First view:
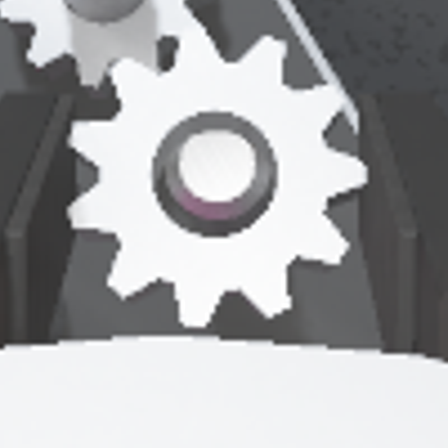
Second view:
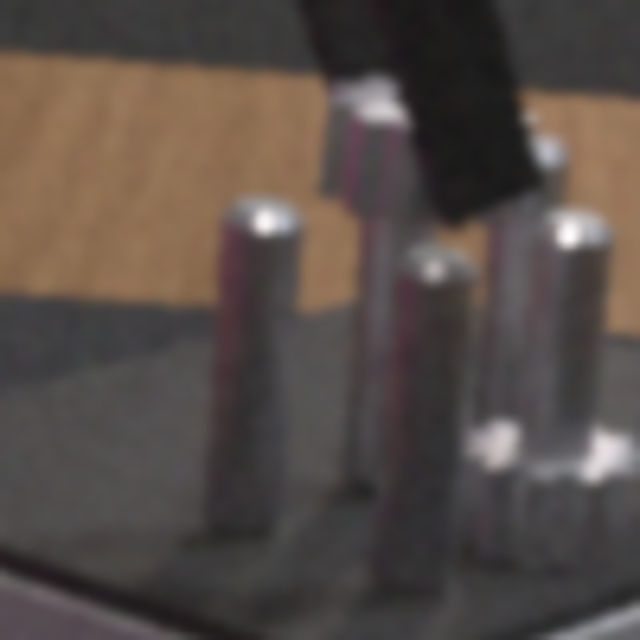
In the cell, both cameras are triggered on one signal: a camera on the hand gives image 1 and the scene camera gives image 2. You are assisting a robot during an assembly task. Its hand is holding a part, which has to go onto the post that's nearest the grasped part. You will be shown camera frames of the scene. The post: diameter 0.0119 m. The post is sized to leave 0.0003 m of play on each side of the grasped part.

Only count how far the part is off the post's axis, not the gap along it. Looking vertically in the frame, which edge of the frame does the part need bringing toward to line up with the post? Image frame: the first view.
The top edge

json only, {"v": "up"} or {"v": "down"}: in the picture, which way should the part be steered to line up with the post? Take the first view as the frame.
{"v": "up"}

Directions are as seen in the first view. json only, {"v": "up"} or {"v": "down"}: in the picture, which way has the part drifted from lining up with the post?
{"v": "down"}
